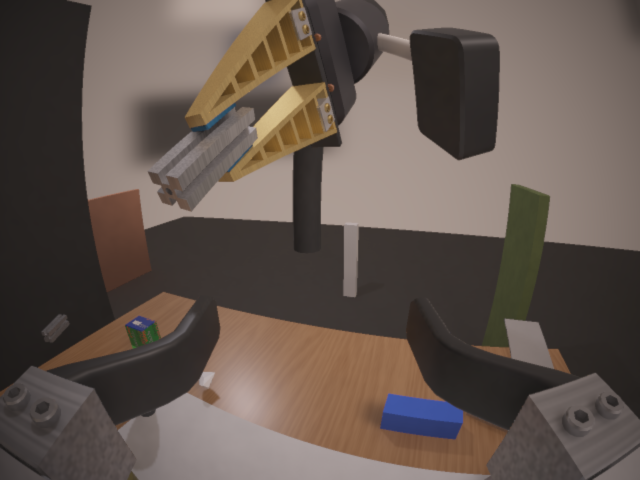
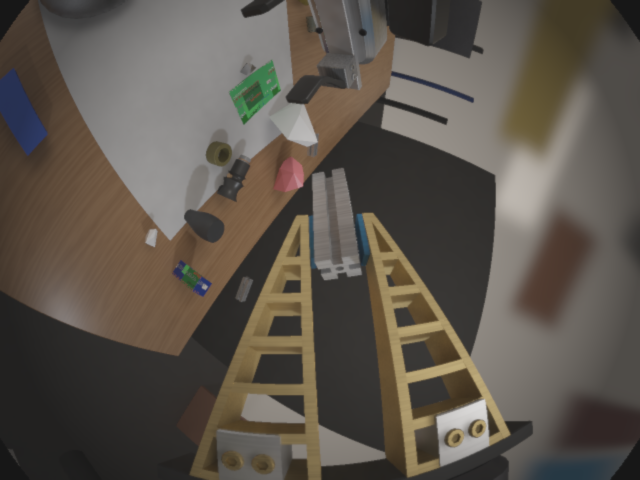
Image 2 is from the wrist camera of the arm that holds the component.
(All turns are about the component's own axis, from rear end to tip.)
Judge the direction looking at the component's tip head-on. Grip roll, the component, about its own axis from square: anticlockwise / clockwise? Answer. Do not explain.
clockwise
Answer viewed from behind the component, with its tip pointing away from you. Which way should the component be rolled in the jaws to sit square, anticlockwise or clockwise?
clockwise
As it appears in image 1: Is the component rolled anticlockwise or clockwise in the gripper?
clockwise
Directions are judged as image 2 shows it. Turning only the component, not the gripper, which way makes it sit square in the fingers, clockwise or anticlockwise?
clockwise
